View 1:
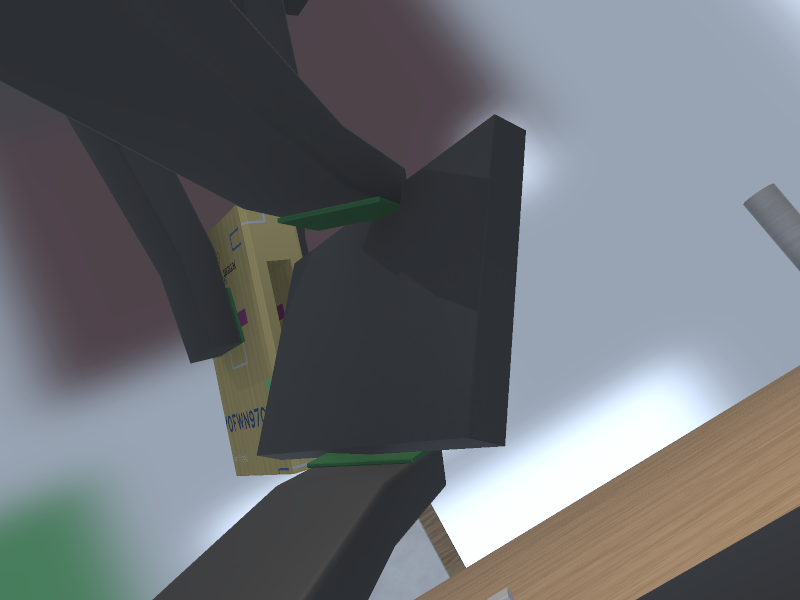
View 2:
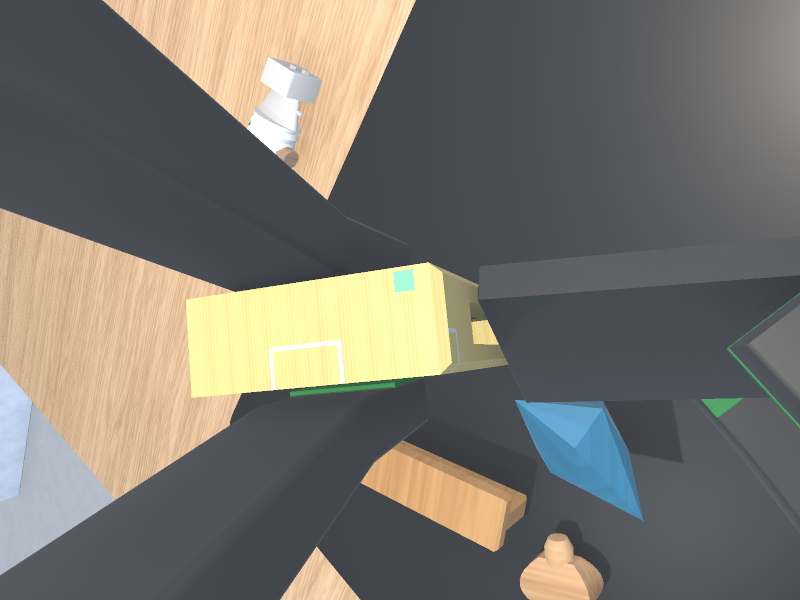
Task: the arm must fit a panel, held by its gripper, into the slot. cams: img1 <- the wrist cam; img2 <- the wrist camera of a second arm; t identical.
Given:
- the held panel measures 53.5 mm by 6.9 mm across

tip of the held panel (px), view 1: (288, 357)
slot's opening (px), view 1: (298, 353)
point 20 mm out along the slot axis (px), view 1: (333, 340)
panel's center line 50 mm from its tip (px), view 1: (377, 319)
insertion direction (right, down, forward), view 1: [-0.56, 0.24, 0.80]
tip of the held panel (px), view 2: (505, 344)
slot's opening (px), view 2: (499, 327)
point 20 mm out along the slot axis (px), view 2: (597, 316)
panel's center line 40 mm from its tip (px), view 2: (713, 334)
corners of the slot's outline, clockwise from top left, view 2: (469, 301), (517, 316), (520, 345), (473, 343)
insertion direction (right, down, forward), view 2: [-0.94, 0.13, 0.32]
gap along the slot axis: 1 mm
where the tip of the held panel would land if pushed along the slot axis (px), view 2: (502, 345)
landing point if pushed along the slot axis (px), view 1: (286, 357)
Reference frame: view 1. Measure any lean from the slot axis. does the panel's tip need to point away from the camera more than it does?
no
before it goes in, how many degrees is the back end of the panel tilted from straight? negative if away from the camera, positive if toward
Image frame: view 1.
+3°
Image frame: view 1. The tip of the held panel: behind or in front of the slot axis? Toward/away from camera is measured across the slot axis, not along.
in front
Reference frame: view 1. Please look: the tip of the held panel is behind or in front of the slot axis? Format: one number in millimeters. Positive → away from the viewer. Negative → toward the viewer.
-4
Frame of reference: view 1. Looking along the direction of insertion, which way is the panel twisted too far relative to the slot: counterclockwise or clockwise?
clockwise
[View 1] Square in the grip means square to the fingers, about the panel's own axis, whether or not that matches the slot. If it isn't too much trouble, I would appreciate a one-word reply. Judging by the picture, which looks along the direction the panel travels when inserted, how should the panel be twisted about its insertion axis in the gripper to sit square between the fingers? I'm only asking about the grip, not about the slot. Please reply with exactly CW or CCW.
CCW
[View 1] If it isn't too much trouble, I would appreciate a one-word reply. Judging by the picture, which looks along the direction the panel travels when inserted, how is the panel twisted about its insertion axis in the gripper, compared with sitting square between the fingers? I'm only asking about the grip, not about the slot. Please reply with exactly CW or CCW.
CW
